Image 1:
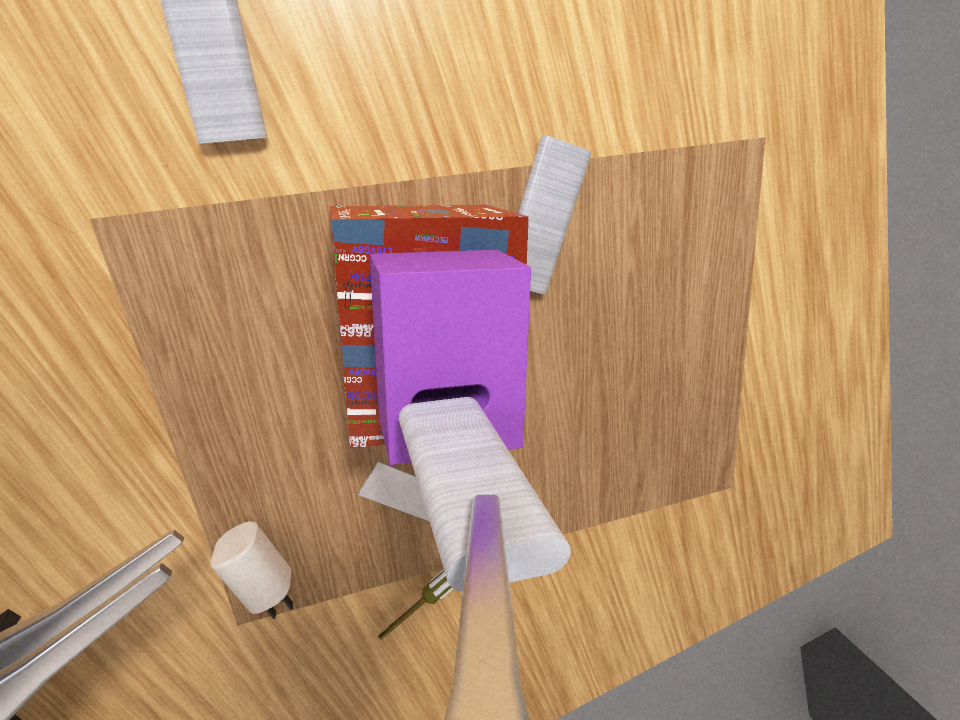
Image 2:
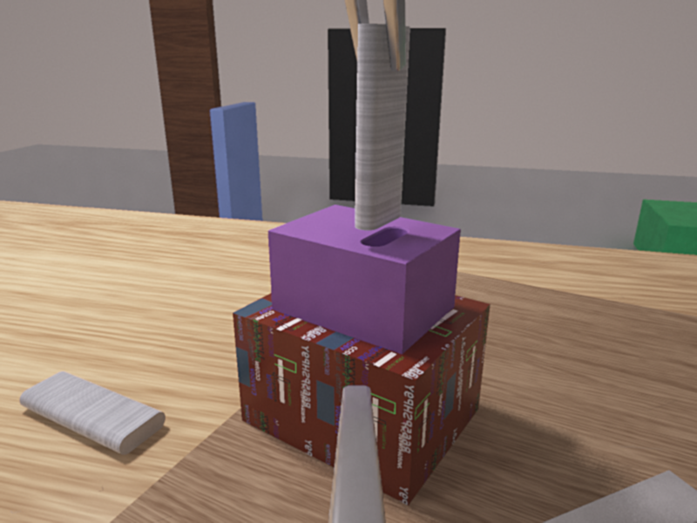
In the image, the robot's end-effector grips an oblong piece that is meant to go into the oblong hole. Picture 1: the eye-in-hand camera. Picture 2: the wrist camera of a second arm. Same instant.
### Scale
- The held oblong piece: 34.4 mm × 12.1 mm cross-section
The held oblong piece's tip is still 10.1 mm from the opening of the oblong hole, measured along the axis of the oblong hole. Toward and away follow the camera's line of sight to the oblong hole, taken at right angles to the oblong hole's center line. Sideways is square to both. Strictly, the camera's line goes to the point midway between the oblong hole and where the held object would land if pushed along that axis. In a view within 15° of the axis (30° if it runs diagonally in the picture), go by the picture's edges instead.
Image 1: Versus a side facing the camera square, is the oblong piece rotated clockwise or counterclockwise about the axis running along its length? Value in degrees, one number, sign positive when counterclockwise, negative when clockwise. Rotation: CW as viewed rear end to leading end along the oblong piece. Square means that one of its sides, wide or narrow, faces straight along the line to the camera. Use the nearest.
-21
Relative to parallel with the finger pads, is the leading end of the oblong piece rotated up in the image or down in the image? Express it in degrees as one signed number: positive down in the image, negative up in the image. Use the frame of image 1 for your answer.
0
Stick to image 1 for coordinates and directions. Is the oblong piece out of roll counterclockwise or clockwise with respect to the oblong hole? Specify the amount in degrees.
Counterclockwise, 1 degree
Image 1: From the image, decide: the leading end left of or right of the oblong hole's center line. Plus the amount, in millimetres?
Left, 6.7 mm
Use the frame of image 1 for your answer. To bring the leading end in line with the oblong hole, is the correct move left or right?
Right
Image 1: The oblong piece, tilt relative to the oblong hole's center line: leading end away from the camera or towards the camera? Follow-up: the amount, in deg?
0 degrees
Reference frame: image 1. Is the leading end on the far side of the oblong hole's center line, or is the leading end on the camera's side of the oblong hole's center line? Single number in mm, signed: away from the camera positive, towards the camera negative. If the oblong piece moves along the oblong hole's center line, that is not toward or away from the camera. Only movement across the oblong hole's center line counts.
-3.0
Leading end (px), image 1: [439, 413]
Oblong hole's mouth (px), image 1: [451, 401]
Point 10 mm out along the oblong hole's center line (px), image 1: [456, 411]
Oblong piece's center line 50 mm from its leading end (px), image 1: [470, 478]
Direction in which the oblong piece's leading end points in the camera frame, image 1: [-0.27, -0.34, 0.90]
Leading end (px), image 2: [378, 221]
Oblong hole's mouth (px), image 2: [385, 236]
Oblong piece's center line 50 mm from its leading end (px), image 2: [381, 120]
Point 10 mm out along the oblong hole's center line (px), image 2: [386, 217]
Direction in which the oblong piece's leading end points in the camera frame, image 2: [-0.01, 0.93, 0.37]
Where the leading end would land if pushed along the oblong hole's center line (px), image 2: [378, 239]
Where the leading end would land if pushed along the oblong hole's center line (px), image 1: [435, 403]
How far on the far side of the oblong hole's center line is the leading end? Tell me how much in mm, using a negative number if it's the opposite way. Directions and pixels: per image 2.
-6.3
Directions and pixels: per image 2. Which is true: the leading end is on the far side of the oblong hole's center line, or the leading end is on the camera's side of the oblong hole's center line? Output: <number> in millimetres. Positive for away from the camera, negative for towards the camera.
-6.3
